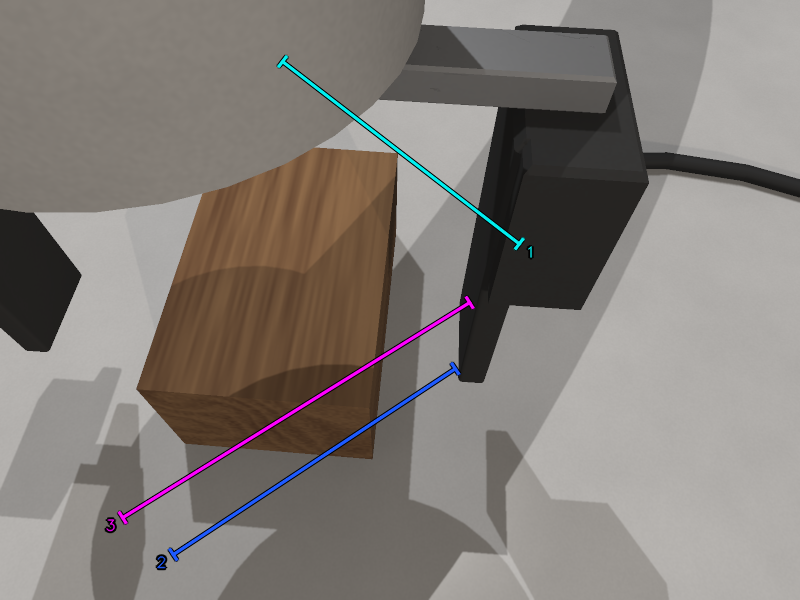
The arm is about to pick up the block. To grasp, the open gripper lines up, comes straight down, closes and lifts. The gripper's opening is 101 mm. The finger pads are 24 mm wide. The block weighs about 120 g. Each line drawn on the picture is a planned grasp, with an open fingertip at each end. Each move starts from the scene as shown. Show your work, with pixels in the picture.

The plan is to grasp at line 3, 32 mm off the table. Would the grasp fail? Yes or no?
Open fingertips: [122, 517] and [469, 302]
Way in: clear.
The fingers overlap it by 8 mm from their tips.
They meet a corner or a slope.
That's too steep for friction to hold.
Answer: Yes

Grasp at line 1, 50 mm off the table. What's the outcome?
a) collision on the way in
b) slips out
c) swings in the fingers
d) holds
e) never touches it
Open fingertips: [282, 61] and [519, 243]
Way in: clear.
Between the pads: nothing. They close 10 mm short of it.
Answer: e
